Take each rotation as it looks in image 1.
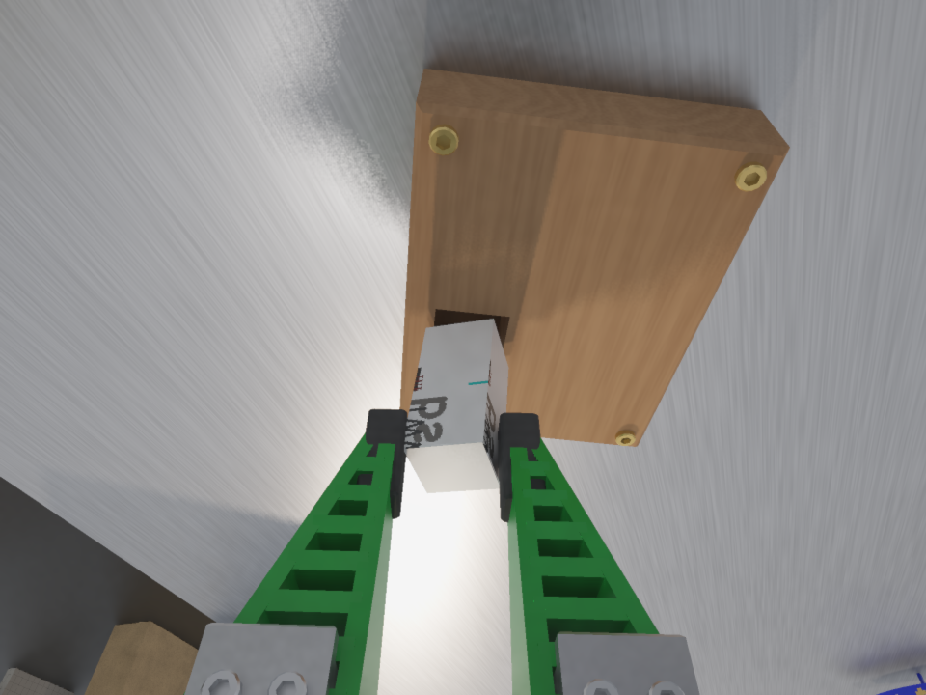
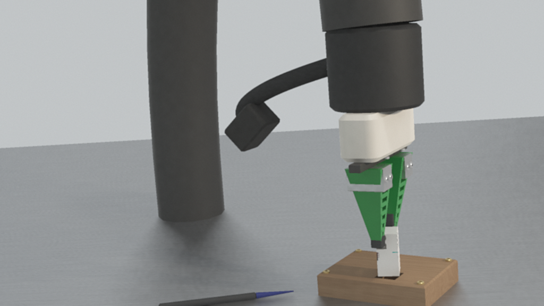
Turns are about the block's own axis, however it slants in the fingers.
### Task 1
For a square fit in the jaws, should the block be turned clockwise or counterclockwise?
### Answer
clockwise
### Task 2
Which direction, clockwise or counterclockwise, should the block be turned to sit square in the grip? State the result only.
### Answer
clockwise
